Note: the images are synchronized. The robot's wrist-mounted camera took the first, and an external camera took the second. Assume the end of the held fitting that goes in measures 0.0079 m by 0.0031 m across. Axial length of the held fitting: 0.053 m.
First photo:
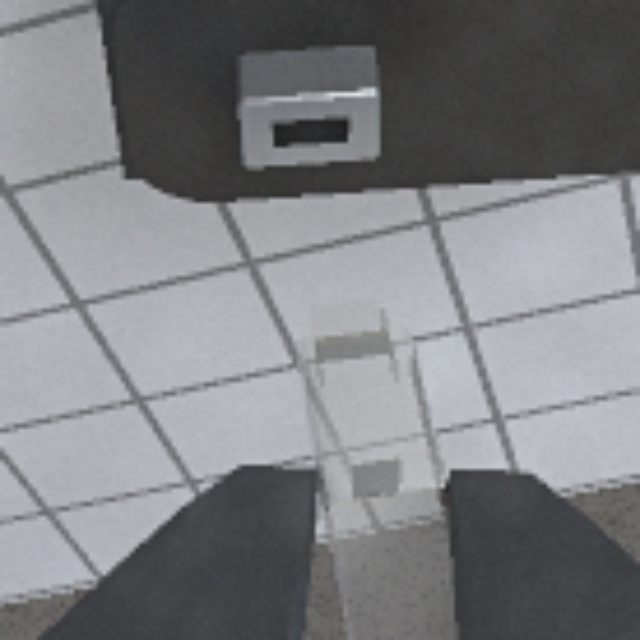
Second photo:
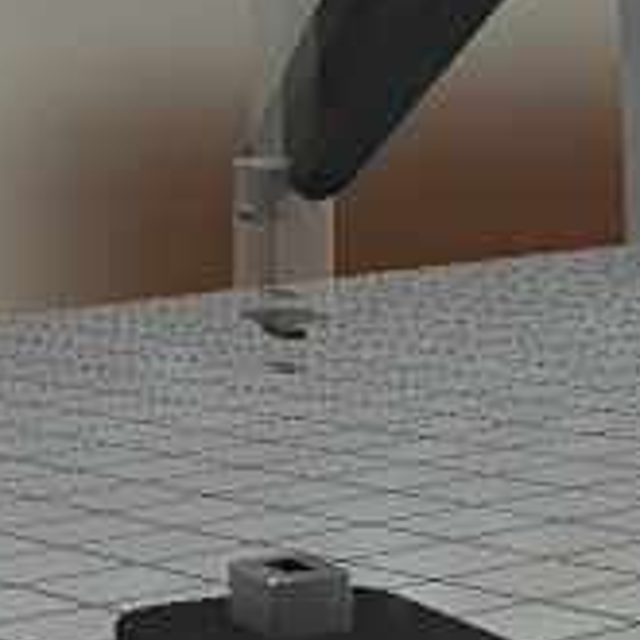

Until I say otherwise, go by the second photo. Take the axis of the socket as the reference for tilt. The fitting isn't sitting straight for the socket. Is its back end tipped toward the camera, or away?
Toward

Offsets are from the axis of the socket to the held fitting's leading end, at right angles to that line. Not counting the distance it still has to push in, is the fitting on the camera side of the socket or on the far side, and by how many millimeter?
On the camera side, 1.6 mm.

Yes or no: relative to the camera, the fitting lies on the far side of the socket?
No

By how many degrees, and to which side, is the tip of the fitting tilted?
2° to the left
